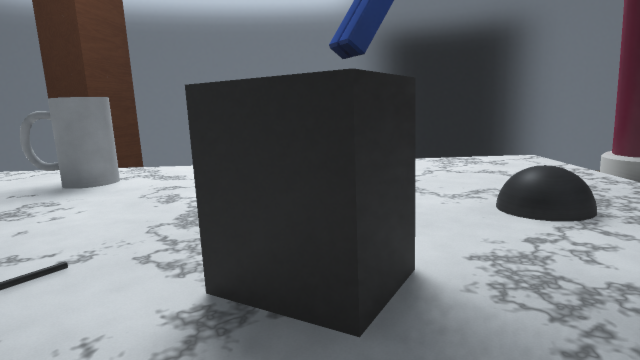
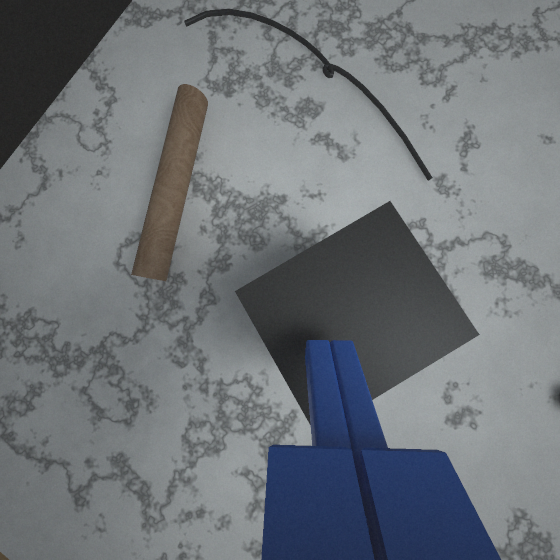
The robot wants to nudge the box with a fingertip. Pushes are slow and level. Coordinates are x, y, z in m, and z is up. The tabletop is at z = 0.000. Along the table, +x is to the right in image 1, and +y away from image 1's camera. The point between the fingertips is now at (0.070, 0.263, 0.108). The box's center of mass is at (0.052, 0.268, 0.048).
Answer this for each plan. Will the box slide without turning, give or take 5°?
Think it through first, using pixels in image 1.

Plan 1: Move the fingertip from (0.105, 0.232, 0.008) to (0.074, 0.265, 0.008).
Center of mass: (310, 185)
Path: (444, 297) to (360, 266)
Looking along the push, its line passes 0.014 m right of the center of mass.
Pushing on the right turns it counterclockwise.
Answer: No.
